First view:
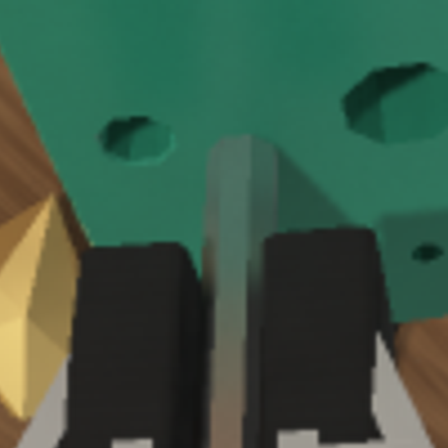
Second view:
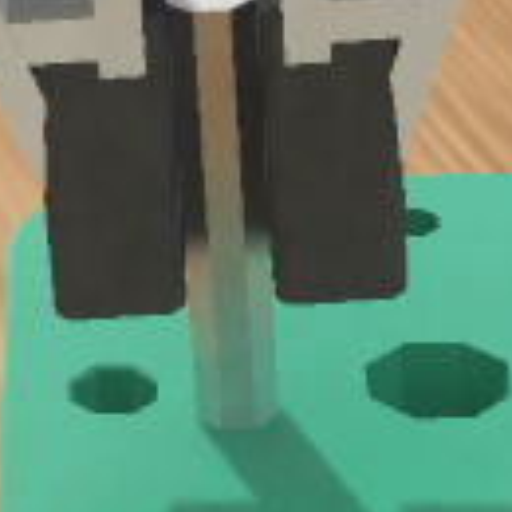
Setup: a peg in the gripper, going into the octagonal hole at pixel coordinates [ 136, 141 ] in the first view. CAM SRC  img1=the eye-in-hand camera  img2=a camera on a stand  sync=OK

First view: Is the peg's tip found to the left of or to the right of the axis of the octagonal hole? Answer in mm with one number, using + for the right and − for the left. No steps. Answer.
+10.8
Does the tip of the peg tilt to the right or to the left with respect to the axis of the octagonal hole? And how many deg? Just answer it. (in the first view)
right, 3°
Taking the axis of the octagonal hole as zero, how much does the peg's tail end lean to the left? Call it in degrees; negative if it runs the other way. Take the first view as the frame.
+3
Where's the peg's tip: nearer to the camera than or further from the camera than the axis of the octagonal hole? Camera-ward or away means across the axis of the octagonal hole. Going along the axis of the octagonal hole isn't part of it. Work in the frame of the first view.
further
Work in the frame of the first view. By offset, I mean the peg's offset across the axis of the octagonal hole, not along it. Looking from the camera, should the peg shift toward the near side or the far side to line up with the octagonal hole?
Near side
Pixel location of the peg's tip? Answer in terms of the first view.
(243, 156)
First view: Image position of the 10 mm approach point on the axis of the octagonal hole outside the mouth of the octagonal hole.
(133, 223)
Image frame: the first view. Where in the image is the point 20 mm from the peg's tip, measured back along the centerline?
(237, 324)
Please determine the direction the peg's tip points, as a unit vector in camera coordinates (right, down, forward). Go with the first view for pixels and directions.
[0.03, -0.66, 0.75]
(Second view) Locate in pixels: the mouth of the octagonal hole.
(114, 388)
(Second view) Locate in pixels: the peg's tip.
(237, 408)
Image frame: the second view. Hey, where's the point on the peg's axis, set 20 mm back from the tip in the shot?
(223, 192)
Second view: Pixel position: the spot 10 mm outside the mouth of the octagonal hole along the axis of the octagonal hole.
(111, 285)
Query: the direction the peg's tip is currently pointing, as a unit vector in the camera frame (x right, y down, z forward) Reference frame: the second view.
[0.09, 0.86, 0.51]
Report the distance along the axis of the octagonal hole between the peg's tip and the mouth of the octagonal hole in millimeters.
0.4 mm
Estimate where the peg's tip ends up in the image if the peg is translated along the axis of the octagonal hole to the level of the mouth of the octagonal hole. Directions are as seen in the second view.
(237, 412)
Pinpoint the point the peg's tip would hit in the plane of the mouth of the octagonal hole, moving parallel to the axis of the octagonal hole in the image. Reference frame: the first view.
(243, 154)
